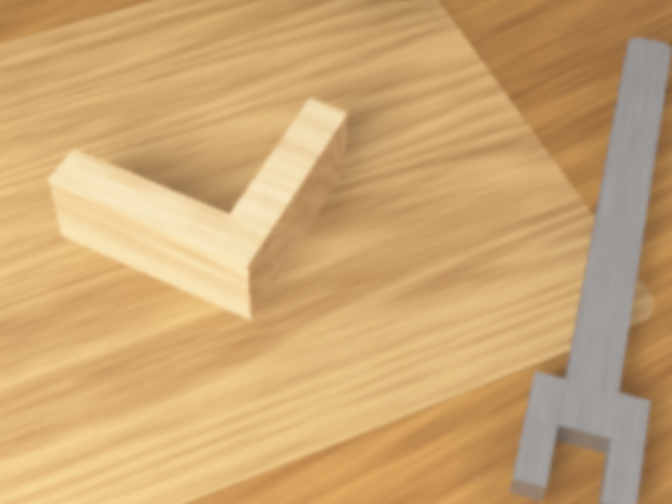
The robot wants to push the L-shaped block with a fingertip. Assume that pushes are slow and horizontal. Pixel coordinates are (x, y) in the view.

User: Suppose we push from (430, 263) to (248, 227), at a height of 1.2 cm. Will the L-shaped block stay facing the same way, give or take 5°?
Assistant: Yes
